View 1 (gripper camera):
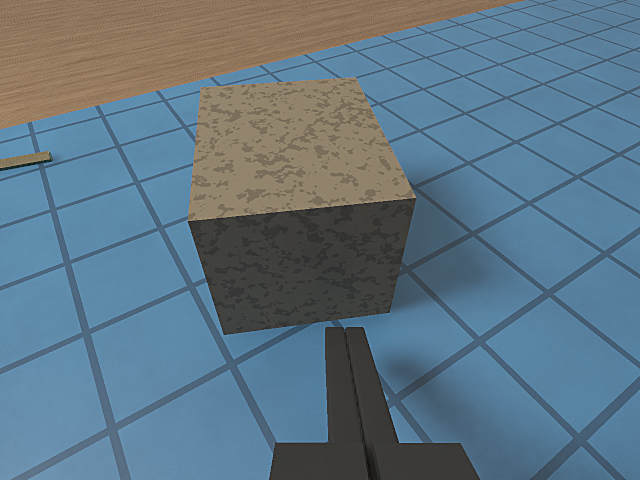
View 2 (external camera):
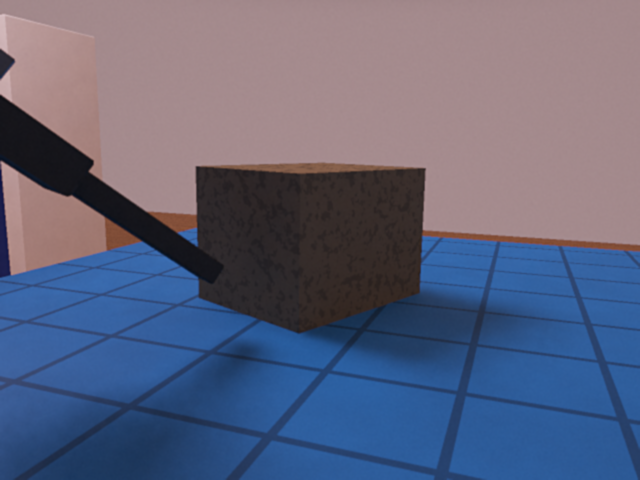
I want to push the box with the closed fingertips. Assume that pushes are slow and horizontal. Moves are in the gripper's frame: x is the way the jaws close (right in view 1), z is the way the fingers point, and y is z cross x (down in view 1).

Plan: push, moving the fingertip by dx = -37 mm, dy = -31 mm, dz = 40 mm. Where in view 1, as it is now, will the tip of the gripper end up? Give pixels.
(260, 240)

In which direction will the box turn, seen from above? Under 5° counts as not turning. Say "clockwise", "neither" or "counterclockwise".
clockwise
